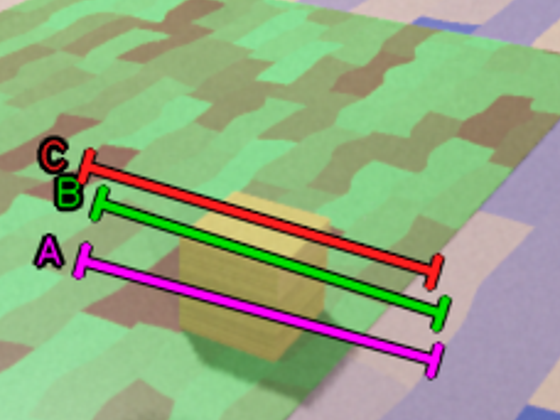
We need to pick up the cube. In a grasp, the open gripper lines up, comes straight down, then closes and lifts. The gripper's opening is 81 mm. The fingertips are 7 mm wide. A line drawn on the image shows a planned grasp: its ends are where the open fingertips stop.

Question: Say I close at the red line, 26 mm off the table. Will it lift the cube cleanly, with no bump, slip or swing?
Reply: No.
